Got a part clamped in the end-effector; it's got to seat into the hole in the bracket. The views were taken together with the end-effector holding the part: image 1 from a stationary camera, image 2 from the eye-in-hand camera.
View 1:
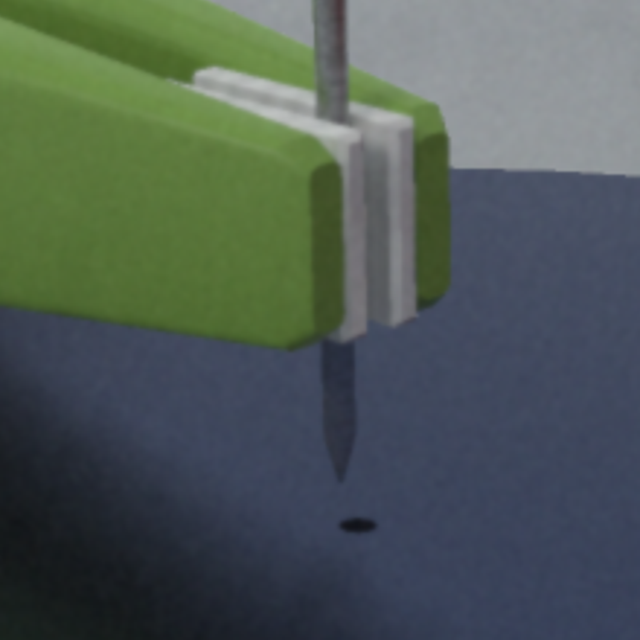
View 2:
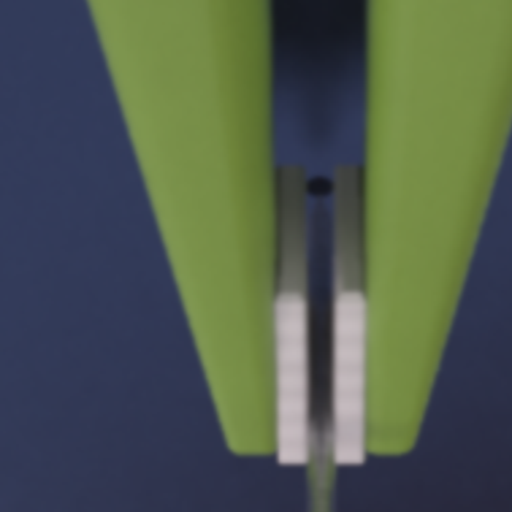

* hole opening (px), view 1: (358, 525)
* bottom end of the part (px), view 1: (340, 481)
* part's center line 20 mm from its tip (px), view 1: (334, 183)
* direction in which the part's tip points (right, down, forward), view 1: [0.02, 0.94, 0.33]
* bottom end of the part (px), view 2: (320, 195)
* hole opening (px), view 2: (319, 187)
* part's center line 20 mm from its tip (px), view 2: (321, 386)
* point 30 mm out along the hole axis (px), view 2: (327, 480)
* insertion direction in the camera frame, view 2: [-0.02, -0.81, 0.59]
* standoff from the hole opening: 3 mm
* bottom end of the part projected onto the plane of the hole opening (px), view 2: (319, 173)
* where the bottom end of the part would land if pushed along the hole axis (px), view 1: (340, 518)
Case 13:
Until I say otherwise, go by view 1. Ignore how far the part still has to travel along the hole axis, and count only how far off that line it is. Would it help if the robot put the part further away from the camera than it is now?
No
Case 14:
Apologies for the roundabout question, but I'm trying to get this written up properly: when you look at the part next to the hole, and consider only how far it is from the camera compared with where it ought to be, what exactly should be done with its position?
Move it closer to the camera
